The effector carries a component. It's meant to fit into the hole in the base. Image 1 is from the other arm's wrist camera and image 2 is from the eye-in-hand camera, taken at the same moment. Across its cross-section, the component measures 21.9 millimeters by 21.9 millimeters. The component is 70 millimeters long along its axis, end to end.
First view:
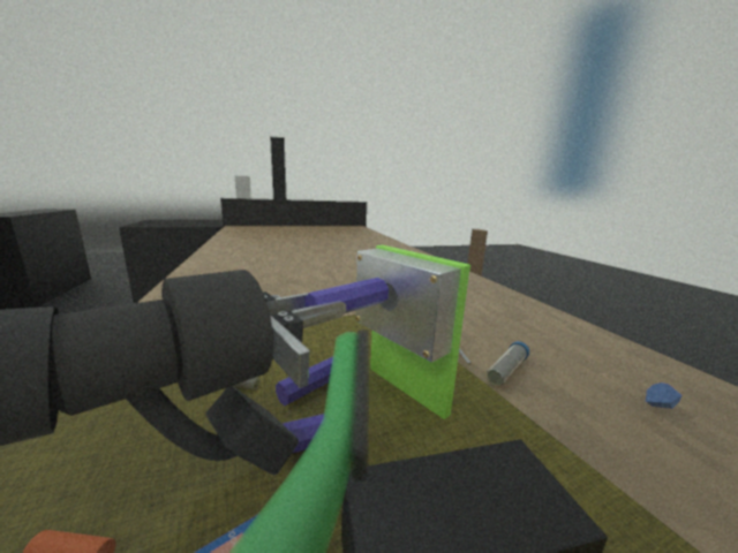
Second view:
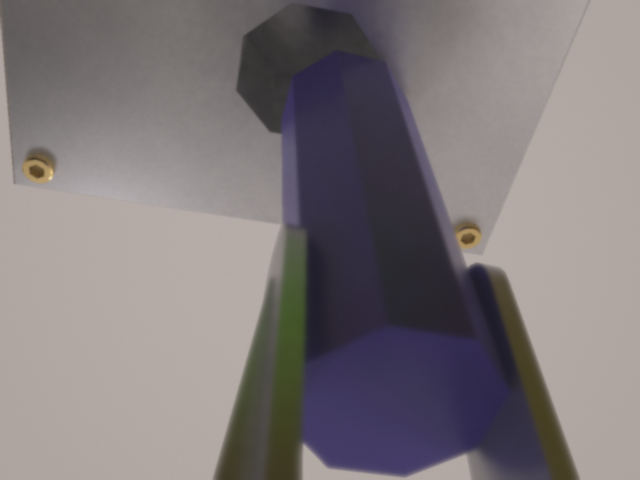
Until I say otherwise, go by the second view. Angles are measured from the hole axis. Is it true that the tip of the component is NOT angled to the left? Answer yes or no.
no
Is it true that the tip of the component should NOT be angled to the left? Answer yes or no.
yes
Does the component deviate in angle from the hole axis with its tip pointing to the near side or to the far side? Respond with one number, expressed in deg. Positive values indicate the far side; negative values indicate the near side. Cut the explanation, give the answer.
1
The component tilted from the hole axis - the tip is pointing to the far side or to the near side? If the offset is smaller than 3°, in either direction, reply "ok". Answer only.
ok
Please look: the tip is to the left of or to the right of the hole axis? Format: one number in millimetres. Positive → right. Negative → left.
6
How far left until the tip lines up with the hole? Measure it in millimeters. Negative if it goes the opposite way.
6
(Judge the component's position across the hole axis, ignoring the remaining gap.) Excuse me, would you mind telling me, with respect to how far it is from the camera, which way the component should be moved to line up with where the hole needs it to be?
Nearer the camera
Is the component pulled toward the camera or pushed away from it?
pushed
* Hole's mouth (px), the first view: (387, 296)
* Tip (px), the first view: (380, 289)
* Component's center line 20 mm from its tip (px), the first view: (363, 294)
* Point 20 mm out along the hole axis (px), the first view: (370, 301)
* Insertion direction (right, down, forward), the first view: [0.75, -0.16, 0.64]
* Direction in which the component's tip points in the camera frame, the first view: [0.78, -0.17, 0.61]
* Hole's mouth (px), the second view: (308, 76)
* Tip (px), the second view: (344, 111)
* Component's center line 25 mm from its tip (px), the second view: (357, 181)
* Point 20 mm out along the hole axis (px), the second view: (307, 128)
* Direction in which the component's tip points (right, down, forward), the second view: [-0.05, -0.59, 0.81]
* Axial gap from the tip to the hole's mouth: 2 mm
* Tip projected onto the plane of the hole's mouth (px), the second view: (344, 106)
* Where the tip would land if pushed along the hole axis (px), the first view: (381, 289)
